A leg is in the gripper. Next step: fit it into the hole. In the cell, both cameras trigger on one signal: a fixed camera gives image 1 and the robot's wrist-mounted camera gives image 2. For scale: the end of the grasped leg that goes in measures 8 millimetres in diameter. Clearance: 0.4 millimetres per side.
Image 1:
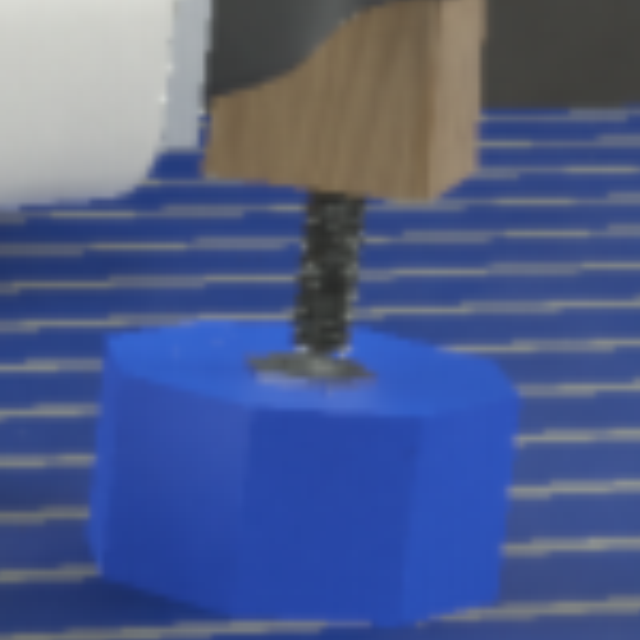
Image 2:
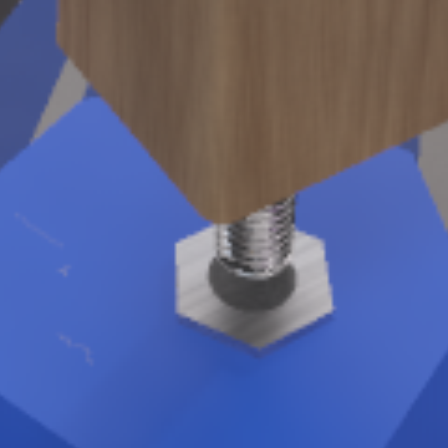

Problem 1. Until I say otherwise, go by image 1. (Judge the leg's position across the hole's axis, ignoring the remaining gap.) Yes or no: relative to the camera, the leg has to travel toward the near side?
Yes

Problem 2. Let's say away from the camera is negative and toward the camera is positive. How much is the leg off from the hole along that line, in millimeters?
-0.8 mm

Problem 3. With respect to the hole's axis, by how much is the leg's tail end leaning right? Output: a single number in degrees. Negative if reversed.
0.0

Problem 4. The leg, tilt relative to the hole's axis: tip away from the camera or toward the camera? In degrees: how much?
0.0°
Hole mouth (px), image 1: (309, 366)
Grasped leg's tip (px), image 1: (320, 348)
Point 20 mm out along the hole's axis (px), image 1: (326, 213)
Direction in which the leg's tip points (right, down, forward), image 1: [-0.04, 0.96, 0.27]
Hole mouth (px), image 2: (252, 275)
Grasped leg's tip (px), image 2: (254, 249)
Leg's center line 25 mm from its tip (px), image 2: (260, 49)
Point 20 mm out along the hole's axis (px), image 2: (257, 121)
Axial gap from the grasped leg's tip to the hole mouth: 2.3 mm
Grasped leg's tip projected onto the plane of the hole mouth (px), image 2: (253, 265)
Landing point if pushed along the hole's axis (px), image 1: (318, 365)
